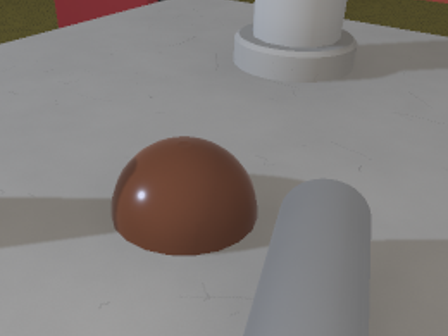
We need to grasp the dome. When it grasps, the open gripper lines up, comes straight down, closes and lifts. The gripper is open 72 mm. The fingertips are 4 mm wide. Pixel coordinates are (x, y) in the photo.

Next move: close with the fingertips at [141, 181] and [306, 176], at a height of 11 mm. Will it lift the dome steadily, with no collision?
No.
